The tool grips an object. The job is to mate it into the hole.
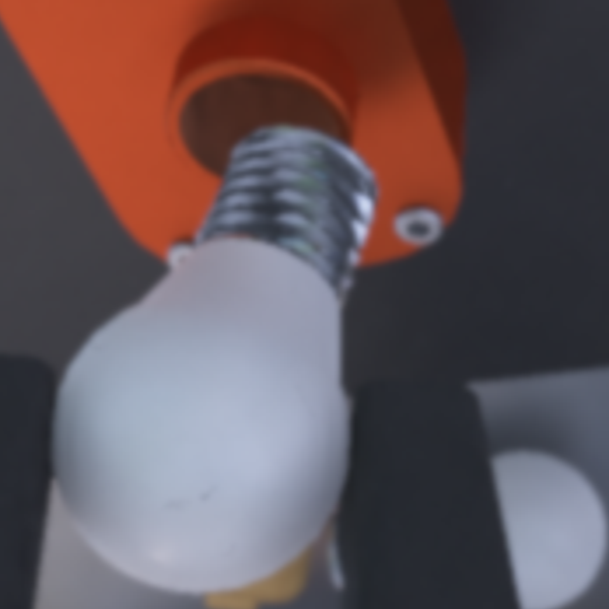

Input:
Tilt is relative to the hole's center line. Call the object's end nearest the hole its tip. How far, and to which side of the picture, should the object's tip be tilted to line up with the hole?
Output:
10° to the left

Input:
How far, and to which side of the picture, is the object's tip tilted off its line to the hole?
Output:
10° to the right

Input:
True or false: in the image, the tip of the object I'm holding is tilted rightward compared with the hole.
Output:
True

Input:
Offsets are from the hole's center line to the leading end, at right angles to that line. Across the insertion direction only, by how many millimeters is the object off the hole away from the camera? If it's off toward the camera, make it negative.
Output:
+1.8 mm

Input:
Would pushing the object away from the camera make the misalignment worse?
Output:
Yes

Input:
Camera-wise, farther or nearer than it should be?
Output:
Farther

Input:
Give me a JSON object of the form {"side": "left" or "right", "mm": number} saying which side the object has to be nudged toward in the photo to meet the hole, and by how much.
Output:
{"side": "left", "mm": 5.0}

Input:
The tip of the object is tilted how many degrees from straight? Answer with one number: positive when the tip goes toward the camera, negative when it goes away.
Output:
+4°
